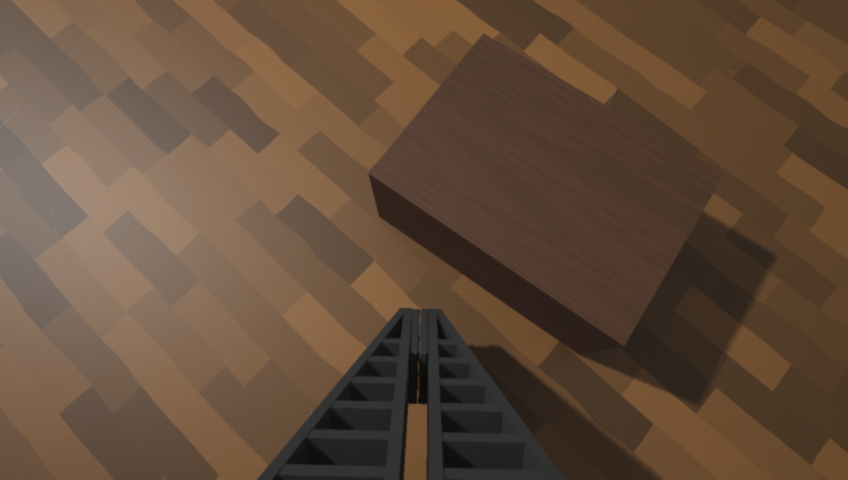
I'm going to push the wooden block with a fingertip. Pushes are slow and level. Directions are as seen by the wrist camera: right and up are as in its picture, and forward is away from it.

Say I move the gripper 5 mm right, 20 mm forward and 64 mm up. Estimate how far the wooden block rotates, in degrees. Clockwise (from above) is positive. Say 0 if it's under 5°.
41
